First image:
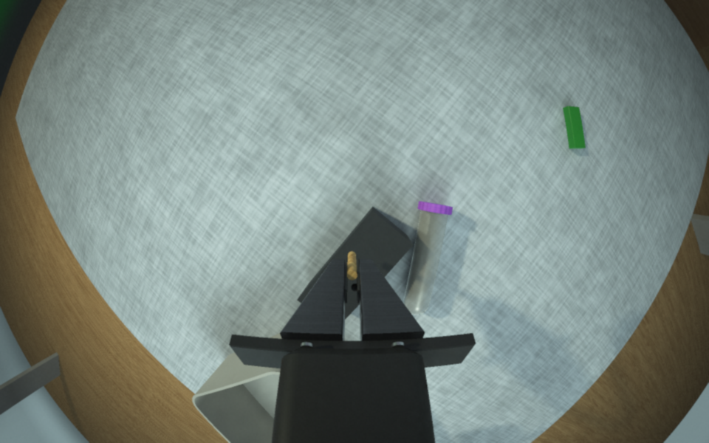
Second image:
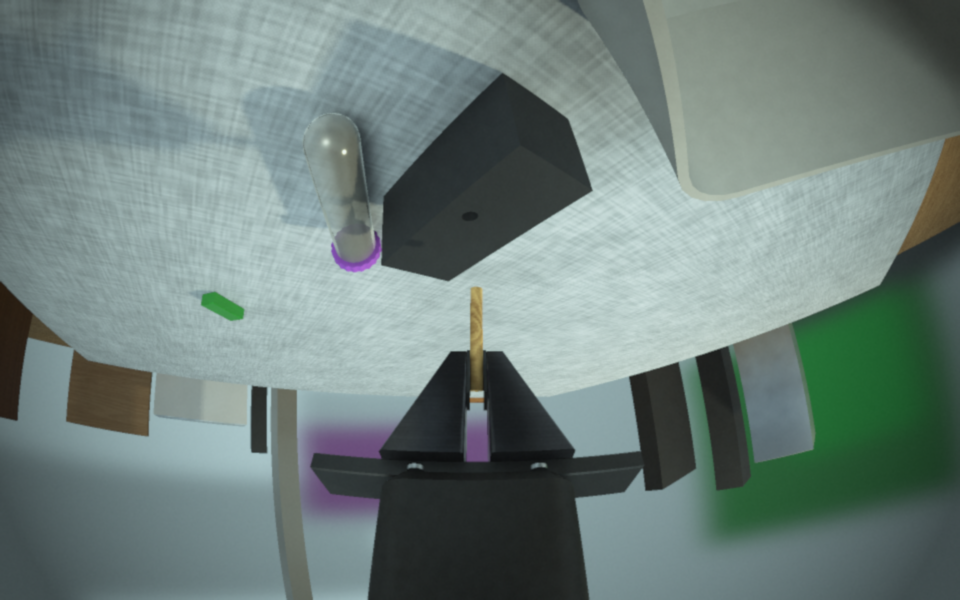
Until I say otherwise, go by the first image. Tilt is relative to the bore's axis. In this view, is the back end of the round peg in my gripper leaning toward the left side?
No
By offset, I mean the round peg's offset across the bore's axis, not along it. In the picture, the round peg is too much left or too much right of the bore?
Too much left
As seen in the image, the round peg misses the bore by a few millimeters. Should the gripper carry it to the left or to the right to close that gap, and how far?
To the right, 8 mm
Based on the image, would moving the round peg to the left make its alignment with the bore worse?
Yes
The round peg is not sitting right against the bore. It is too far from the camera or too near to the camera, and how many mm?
Too near to the camera, by 27 mm.
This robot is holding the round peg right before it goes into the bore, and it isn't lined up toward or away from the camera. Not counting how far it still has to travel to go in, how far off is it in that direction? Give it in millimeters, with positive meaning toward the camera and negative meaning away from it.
+27 mm
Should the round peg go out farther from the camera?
Yes
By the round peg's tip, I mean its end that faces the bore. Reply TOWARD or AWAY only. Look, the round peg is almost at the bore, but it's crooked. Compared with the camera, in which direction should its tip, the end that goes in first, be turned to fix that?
TOWARD
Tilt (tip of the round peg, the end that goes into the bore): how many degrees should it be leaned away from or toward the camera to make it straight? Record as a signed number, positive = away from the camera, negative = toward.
-2°
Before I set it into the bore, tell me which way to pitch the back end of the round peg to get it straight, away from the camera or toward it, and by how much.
Away from the camera by 2°
